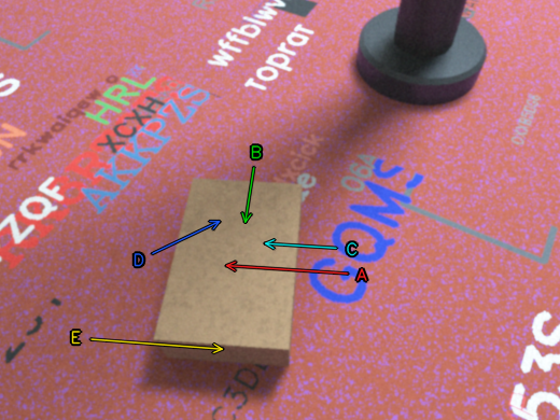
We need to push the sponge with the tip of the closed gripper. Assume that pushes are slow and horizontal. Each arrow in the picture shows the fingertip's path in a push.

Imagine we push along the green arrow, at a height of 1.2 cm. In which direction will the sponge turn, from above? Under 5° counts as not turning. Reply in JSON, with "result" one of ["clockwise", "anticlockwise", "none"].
{"result": "none"}

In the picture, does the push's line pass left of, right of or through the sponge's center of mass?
Through it

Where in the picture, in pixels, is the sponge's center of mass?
(238, 266)

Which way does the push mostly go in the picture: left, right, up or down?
down

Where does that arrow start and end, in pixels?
From (253, 167) to (245, 222)
